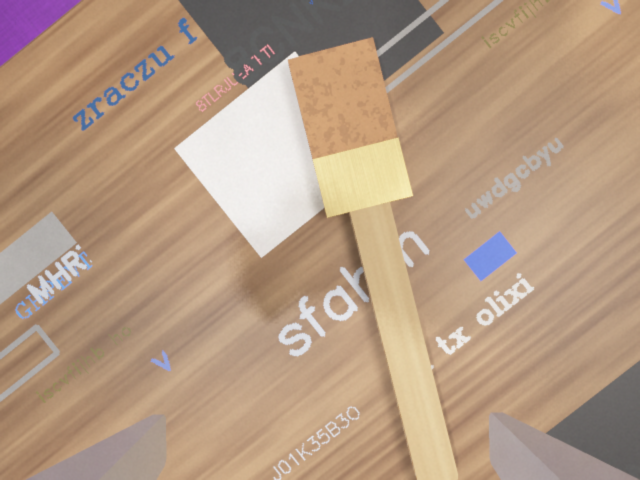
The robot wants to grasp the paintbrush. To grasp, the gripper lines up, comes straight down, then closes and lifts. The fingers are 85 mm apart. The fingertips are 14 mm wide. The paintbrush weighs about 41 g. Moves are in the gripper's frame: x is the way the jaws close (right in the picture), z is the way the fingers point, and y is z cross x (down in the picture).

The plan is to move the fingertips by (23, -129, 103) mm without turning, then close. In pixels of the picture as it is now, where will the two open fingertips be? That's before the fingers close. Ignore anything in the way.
(280, 62) and (471, 60)

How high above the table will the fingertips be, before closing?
7 mm

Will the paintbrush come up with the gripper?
Yes.
